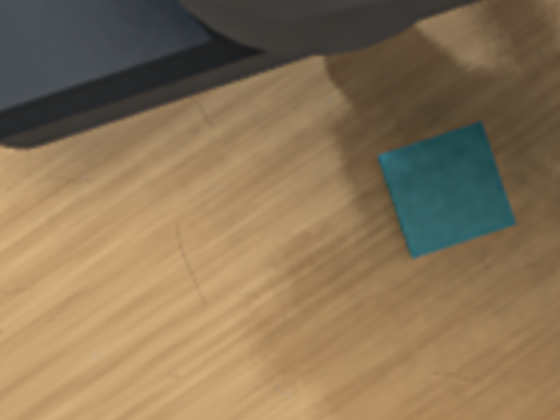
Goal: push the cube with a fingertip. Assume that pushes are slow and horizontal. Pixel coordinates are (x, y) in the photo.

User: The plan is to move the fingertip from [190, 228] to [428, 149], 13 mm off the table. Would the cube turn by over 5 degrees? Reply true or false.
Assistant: true
